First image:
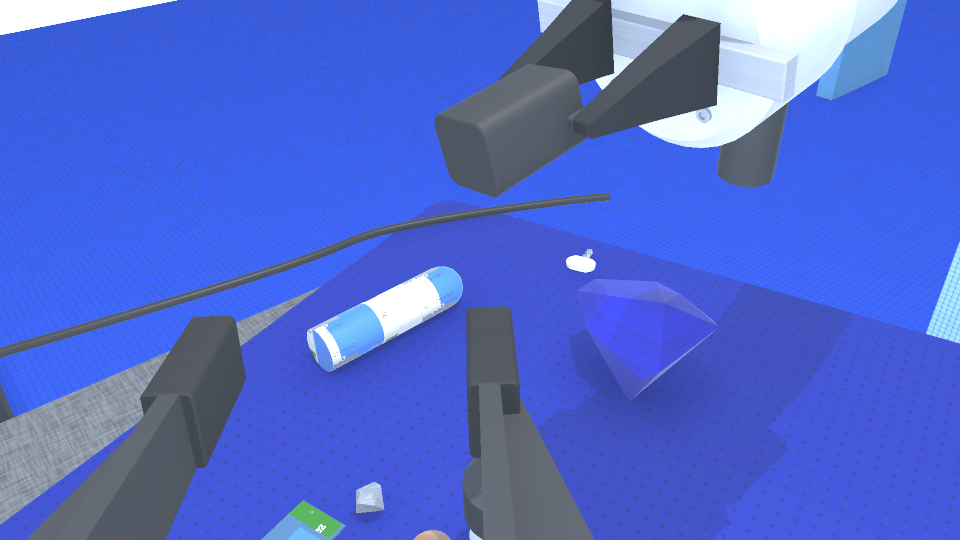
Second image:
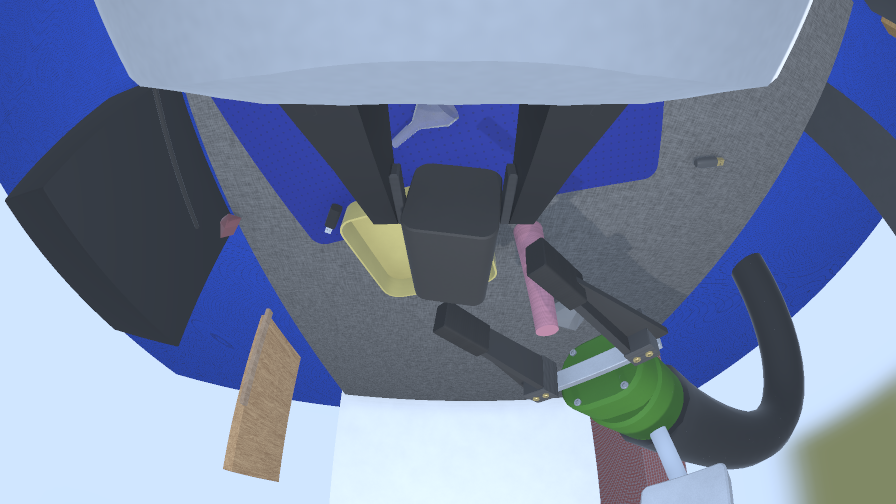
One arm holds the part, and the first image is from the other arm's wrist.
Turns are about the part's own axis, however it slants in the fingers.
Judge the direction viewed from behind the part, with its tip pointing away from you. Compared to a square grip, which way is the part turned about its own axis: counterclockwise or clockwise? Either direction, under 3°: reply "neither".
Clockwise
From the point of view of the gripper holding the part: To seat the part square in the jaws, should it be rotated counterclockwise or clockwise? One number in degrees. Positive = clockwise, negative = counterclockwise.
-8
